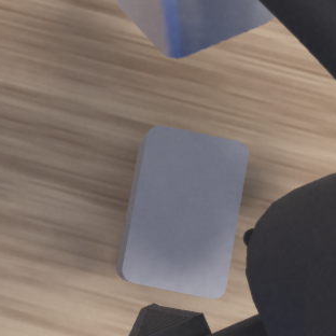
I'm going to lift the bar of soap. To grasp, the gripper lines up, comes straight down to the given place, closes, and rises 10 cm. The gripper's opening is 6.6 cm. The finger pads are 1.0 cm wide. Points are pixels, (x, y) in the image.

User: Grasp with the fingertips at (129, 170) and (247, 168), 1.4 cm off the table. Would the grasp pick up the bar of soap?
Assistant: Yes
